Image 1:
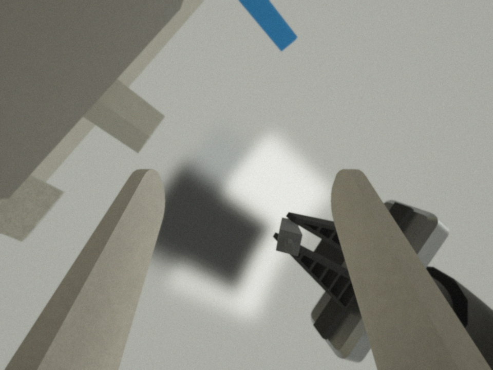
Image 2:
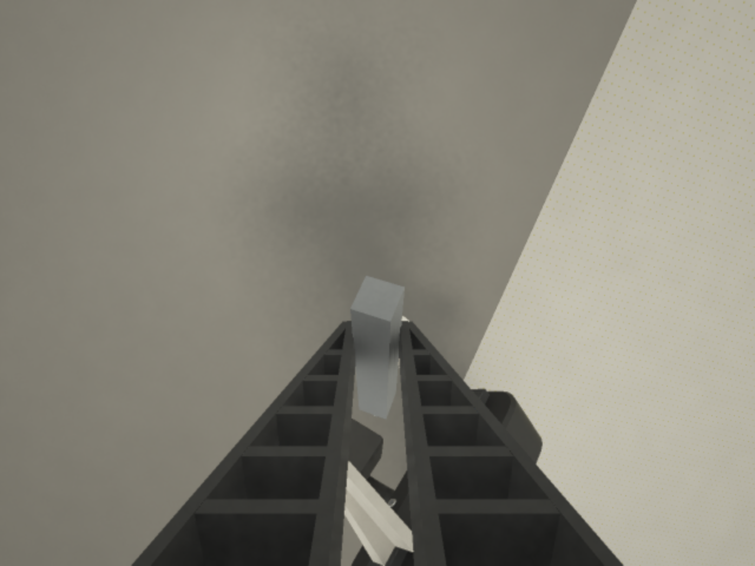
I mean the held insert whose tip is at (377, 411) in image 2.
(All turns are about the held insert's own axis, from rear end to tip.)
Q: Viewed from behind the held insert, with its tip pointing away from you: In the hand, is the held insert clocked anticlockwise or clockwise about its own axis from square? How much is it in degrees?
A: clockwise, 20°

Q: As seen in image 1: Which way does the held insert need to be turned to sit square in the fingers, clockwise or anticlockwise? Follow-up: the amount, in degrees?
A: clockwise, 20°

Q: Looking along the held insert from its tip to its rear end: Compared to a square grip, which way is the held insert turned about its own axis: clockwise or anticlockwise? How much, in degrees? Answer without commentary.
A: anticlockwise, 20°

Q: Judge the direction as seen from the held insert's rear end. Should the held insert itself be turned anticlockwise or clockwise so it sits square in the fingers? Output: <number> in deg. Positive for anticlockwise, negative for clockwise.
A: +20
